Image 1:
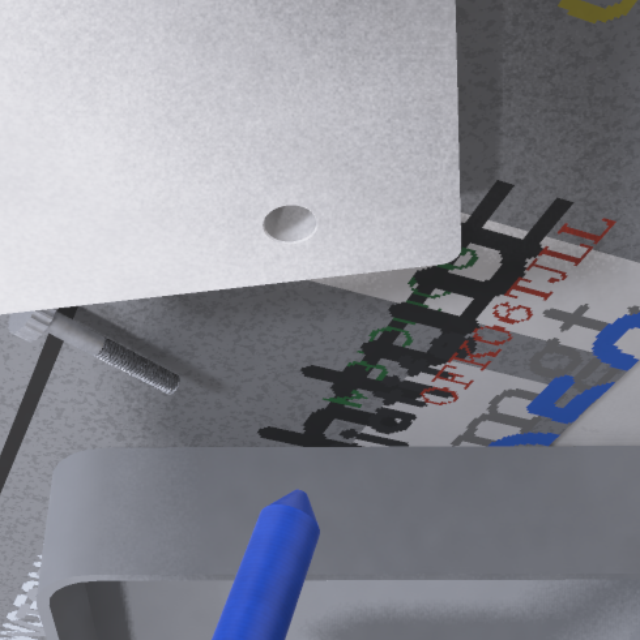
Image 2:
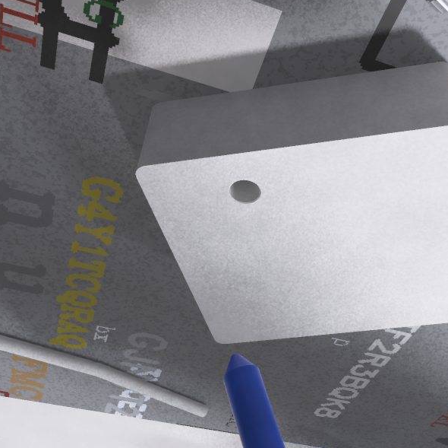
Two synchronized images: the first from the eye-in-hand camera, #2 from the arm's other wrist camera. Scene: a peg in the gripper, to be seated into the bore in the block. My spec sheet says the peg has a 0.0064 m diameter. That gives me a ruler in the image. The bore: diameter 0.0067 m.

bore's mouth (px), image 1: (290, 225)
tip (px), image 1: (300, 494)
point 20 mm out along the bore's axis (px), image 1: (296, 345)
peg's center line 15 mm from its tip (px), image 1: (255, 620)
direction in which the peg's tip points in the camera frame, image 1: [0.33, -0.64, 0.69]
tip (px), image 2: (235, 356)
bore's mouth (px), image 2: (244, 192)
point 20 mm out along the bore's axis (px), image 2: (239, 262)
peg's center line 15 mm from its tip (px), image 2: (260, 435)
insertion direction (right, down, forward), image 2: [0.00, -0.73, 0.68]
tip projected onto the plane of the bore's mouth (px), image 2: (247, 195)
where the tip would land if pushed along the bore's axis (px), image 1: (286, 219)
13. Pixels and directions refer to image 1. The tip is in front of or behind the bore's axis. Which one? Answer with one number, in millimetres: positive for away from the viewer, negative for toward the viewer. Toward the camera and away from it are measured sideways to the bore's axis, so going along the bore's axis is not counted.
-1.0
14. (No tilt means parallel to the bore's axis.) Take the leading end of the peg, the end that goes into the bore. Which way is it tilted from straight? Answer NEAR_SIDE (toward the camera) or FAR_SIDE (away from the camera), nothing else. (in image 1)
FAR_SIDE
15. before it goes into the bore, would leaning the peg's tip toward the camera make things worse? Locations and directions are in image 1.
no
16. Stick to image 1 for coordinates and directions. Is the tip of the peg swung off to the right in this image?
Yes.
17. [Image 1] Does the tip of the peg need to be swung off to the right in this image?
No.
